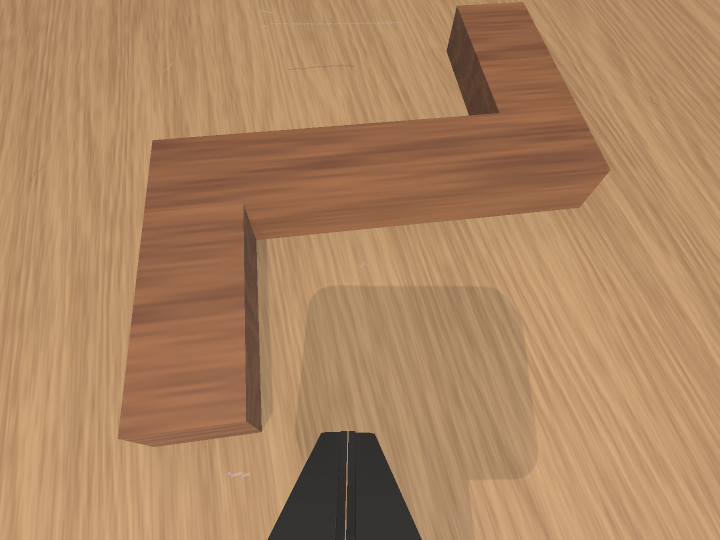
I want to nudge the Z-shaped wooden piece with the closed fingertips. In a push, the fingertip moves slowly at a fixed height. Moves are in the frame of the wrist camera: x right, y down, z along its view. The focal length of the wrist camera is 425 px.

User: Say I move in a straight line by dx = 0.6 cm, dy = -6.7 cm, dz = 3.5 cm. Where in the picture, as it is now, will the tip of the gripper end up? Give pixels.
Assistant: [374, 153]

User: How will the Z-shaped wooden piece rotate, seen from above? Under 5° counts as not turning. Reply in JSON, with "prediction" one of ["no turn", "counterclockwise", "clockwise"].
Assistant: {"prediction": "no turn"}
